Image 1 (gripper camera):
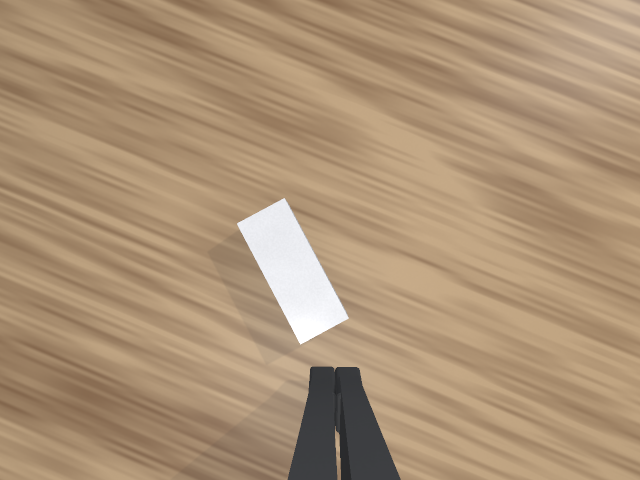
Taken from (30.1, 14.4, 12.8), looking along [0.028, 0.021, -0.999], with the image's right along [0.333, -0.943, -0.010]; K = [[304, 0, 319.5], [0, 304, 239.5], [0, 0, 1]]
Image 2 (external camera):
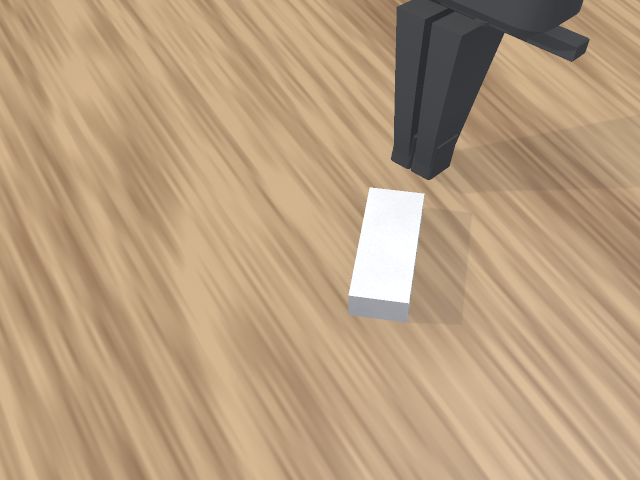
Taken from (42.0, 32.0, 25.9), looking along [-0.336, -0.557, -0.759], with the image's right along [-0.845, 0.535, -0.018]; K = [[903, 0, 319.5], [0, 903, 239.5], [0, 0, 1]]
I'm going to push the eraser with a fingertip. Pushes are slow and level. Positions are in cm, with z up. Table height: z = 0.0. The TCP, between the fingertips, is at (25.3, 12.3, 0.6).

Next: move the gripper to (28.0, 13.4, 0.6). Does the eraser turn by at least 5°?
Yes.
